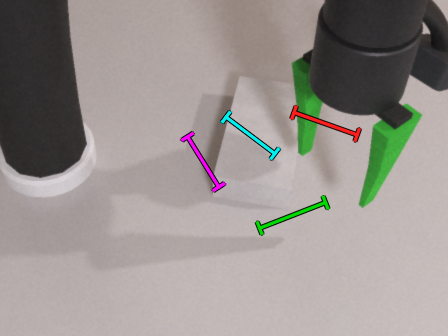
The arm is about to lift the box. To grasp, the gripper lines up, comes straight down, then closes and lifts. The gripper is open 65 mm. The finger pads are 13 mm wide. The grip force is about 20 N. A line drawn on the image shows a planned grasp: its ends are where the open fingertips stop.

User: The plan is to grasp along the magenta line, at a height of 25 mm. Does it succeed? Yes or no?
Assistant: No
